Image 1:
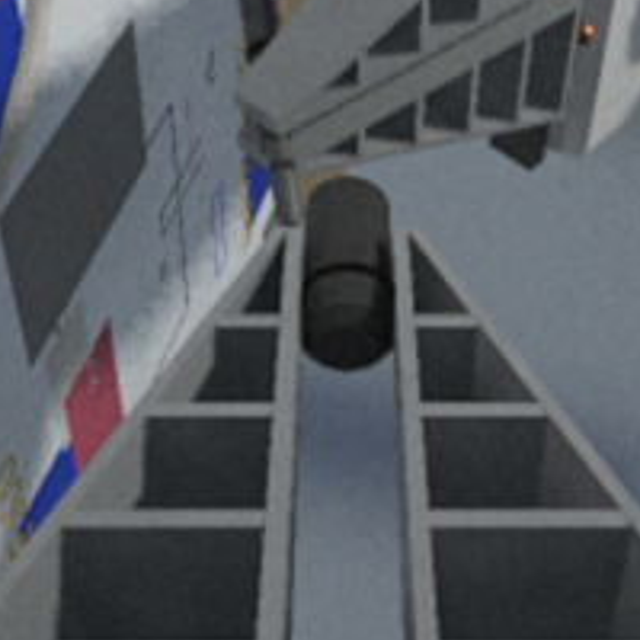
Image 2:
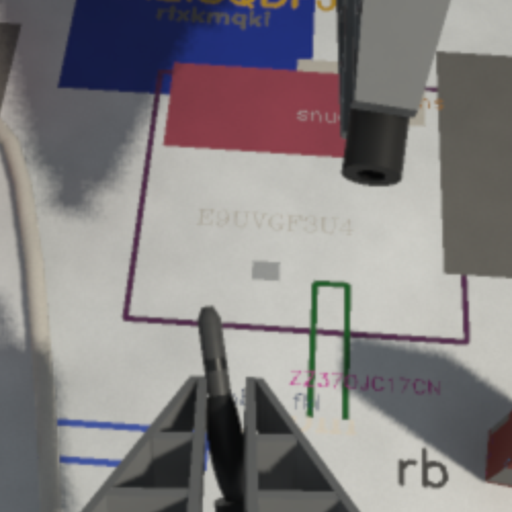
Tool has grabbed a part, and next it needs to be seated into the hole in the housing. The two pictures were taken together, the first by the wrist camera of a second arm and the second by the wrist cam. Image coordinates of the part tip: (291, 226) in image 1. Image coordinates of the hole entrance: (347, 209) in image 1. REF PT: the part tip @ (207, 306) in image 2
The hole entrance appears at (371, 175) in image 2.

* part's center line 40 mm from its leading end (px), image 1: (260, 35)
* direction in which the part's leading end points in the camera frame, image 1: [0.16, 0.79, -0.59]
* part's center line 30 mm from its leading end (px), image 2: (229, 469)
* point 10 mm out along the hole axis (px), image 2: (364, 229)
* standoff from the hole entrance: 26 mm
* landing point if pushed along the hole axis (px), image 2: (230, 170)
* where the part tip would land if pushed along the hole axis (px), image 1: (284, 351)
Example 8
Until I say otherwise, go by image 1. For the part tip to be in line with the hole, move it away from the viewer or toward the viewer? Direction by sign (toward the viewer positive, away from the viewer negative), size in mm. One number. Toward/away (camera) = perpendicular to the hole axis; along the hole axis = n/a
+26
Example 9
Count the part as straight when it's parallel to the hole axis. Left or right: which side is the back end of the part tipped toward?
Left
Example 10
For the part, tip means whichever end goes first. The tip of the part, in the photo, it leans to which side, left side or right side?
right
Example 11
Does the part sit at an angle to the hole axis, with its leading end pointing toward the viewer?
no
